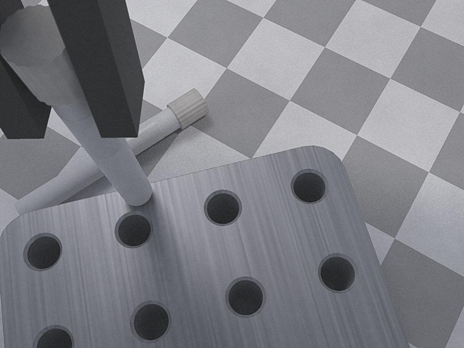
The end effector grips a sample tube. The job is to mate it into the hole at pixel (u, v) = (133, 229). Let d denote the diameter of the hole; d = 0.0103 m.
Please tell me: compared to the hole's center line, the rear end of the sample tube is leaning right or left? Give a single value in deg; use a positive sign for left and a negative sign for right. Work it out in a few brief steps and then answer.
Tip at x=137, y=192
50 mm back along its center line: x=93, y=125
If it were straight, that would be at x=93, y=117
The difference has a component of 0.9 px right
At about 4.4 px/mm, that's 0.9 / 4.4 = 0.2 mm
Its rear end leans asin(0.2 / 50) = 0° that way
Answer: 0
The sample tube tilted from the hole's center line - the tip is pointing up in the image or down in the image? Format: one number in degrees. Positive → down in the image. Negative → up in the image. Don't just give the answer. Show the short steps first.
Tip at x=137, y=192
50 mm back along its center line: x=93, y=125
If it were straight, that would be at x=93, y=117
The difference has a component of 8.3 px down in the image
At about 3.96 px/mm, that's 8.3 / 3.96 = 2.1 mm
Its rear end leans asin(2.1 / 50) = 2° that way, so its tip points up in the image
Answer: -2
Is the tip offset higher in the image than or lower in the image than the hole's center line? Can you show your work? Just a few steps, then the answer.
Tip at x=137, y=192, hole at x=133, y=229
Gap along the axis ≈ 1.6 mm
Pushed straight in, it lands at x=138, y=193
Its miss has a component of 35.5 px up in the image
Scale that way ≈ 3.03 px/mm
Offset = 35.5 / 3.03 = 11.7 mm
Answer: Higher
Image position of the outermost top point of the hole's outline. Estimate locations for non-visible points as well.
x=135, y=213
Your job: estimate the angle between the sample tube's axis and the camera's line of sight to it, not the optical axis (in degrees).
21 degrees
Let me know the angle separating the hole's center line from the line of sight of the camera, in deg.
20 degrees
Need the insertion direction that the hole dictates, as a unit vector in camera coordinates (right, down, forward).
[0.03, 0.37, 0.93]
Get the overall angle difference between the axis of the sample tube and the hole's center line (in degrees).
2 degrees
